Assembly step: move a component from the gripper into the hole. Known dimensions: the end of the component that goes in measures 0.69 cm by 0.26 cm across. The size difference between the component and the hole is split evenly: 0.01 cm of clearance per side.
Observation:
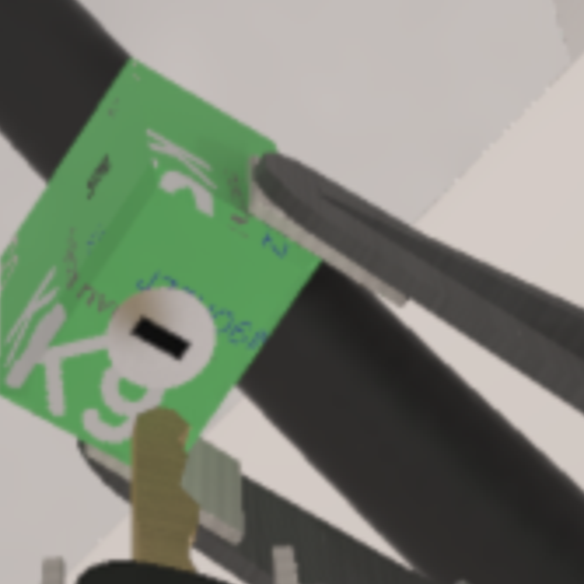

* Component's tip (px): (163, 418)
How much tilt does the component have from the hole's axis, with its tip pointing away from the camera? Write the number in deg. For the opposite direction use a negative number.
1
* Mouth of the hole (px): (160, 338)
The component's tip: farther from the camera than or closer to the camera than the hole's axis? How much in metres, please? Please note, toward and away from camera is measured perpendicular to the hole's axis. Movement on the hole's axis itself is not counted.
0.0045 m farther
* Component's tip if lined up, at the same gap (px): (168, 380)
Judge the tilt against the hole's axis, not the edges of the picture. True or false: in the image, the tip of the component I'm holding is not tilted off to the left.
True
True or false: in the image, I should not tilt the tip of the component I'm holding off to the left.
False
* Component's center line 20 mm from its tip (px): (166, 513)
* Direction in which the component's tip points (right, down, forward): [-0.03, -0.22, 0.97]
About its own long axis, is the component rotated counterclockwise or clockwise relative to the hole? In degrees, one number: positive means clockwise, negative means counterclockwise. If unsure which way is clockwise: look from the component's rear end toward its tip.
-19
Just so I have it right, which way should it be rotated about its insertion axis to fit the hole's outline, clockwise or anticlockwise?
Clockwise
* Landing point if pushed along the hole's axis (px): (156, 374)
